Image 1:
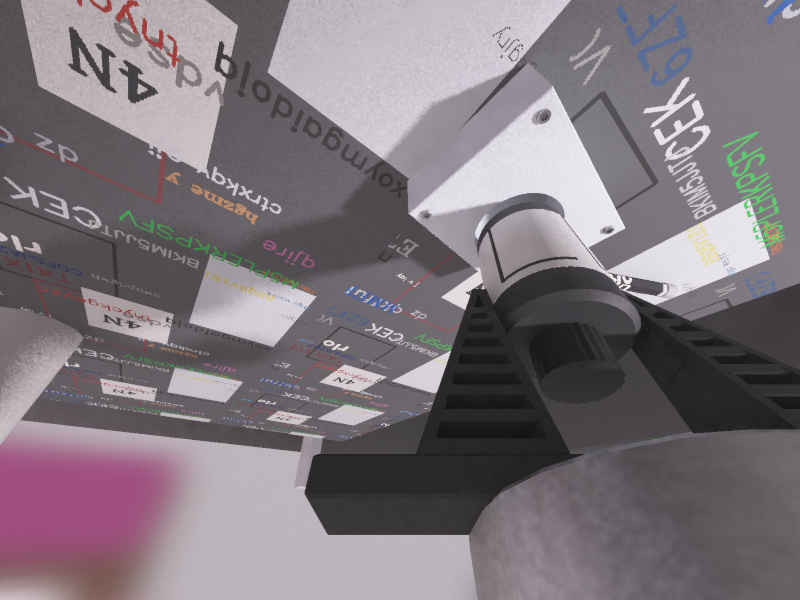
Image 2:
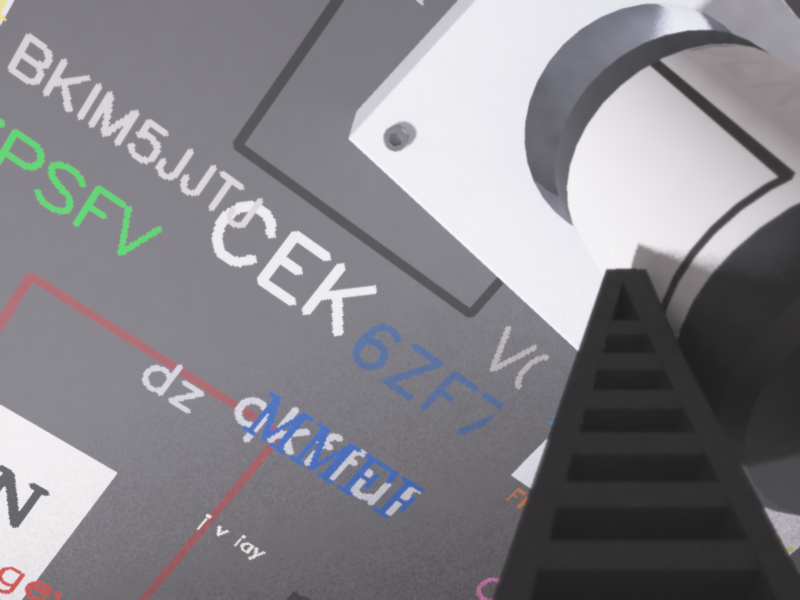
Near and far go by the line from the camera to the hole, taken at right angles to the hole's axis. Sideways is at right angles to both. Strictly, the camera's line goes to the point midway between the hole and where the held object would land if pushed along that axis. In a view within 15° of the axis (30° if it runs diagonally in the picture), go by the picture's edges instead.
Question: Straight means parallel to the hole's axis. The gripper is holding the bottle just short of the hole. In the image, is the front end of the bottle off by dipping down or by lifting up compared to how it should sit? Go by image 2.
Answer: up
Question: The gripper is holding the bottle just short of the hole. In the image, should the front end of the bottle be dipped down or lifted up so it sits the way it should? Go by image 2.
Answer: down
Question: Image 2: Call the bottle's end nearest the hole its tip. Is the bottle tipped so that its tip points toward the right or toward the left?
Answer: Its tip points toward the left.
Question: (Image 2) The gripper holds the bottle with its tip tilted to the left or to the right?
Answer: The tip is tilted to the left.
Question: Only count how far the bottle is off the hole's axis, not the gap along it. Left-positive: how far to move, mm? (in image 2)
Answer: 1.6 mm
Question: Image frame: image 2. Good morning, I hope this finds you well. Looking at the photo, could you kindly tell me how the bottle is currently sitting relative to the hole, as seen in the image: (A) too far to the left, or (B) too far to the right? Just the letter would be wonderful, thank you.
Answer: B
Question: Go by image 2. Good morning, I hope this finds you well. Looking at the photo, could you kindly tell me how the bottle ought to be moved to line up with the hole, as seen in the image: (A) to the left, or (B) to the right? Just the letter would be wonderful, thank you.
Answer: A
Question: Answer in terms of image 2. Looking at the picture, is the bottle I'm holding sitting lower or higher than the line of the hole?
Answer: lower
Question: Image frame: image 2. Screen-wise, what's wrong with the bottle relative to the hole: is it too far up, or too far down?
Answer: It's too far down on the screen.
